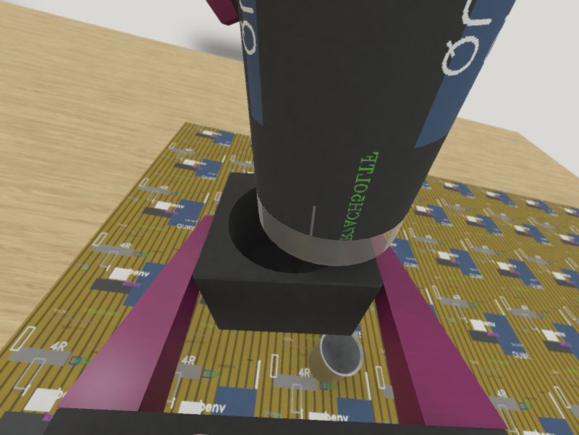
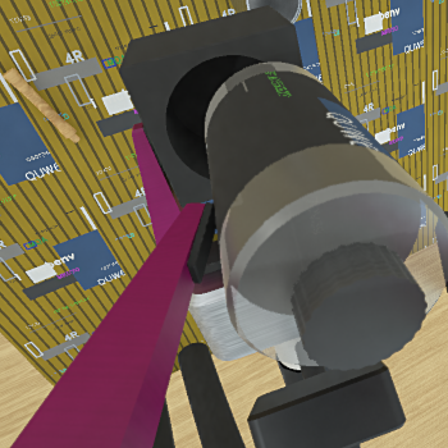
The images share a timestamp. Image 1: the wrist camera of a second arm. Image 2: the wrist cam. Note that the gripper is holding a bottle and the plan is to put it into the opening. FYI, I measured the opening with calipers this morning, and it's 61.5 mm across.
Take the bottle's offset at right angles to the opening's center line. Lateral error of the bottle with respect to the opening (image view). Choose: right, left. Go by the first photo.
Right
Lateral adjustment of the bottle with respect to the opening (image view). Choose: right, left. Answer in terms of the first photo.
Left
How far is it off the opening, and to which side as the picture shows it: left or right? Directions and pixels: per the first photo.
15.2 mm to the right
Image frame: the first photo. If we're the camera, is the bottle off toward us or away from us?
toward us
